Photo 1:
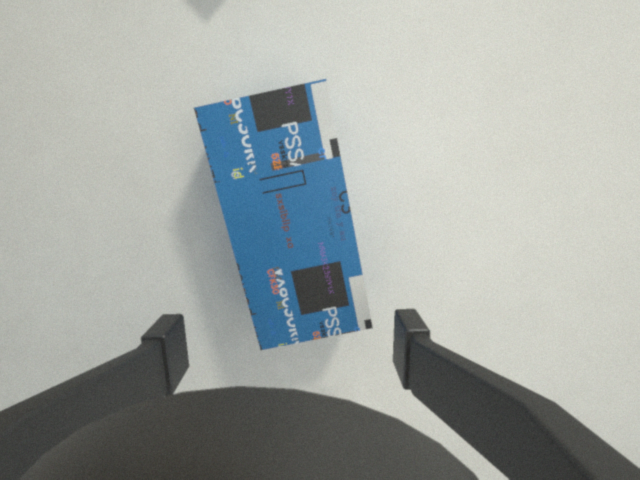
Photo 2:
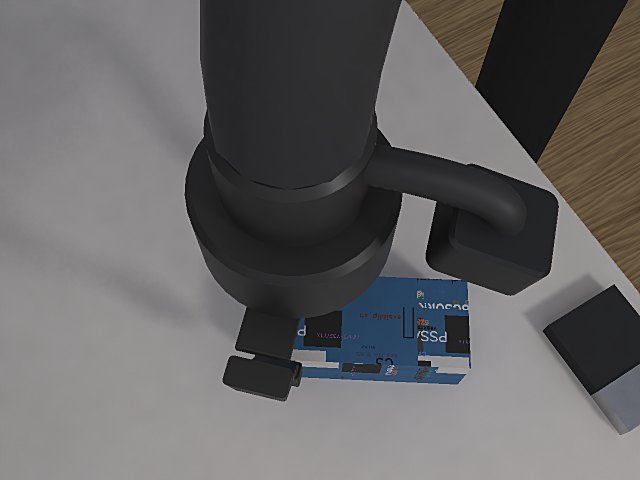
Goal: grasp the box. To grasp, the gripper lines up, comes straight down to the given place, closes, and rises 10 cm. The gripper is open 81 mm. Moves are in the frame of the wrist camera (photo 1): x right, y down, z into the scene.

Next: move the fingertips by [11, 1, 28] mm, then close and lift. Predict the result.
It's held firmly, and lifts cleanly.

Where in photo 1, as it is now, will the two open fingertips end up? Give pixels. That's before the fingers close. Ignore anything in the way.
[233, 325] and [403, 322]

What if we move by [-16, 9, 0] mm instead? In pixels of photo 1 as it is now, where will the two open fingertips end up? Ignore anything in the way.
[146, 363] and [352, 358]

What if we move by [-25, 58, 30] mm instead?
[157, 445] and [327, 440]

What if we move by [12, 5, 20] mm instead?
[230, 338] and [410, 334]
